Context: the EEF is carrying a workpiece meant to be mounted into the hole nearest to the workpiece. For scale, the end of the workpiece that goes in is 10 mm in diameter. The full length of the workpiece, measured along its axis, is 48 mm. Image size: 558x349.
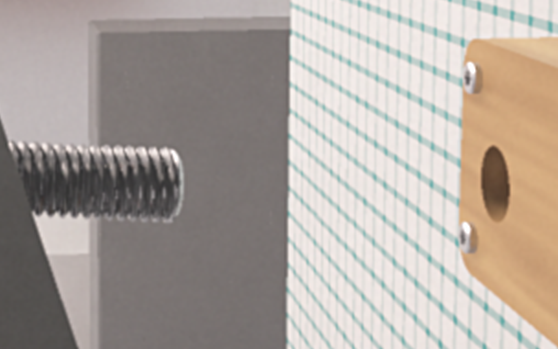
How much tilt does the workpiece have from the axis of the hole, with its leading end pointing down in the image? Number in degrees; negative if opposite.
4
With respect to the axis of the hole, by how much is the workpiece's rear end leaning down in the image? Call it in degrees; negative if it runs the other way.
-4
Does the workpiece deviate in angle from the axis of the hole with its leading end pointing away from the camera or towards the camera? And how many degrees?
11° away
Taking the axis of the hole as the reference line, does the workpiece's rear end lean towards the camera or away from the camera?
Towards
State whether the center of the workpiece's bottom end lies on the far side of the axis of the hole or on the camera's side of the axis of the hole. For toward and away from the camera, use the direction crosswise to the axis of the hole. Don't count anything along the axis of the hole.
Camera's side
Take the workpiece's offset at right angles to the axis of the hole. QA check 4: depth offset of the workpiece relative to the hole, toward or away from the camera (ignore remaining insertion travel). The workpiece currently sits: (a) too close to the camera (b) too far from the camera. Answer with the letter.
a
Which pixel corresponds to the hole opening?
(494, 184)
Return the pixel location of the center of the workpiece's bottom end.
(172, 185)
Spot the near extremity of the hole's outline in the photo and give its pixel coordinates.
(509, 183)
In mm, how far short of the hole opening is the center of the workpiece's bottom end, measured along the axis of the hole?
44.0 mm
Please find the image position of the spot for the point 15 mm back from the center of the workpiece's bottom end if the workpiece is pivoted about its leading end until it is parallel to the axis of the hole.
(59, 187)
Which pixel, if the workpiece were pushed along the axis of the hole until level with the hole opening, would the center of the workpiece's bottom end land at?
(505, 179)
